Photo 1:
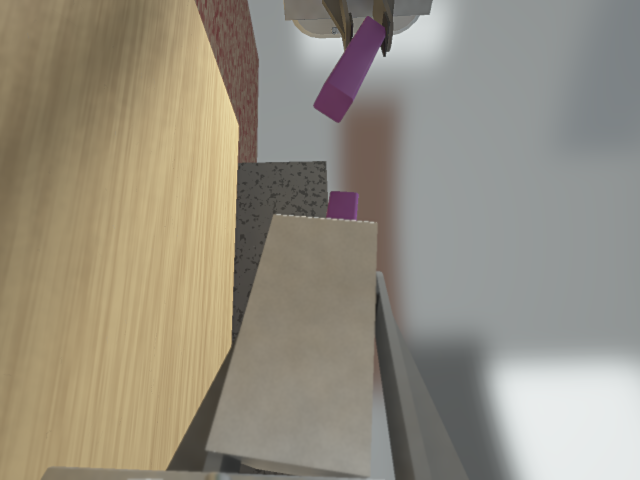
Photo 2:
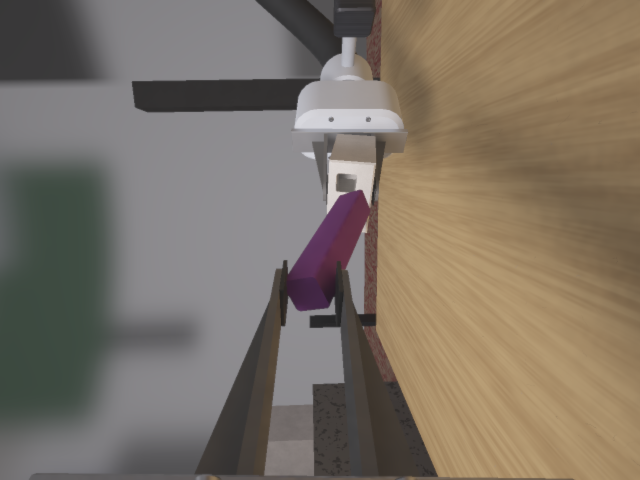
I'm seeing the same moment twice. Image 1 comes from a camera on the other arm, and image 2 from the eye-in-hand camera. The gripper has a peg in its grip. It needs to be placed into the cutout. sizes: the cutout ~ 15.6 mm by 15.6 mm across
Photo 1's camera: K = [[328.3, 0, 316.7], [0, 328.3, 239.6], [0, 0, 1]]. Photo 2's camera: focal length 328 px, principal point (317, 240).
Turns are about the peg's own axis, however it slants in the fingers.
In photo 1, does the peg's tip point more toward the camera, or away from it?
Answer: toward
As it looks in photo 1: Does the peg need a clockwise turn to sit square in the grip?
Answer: no
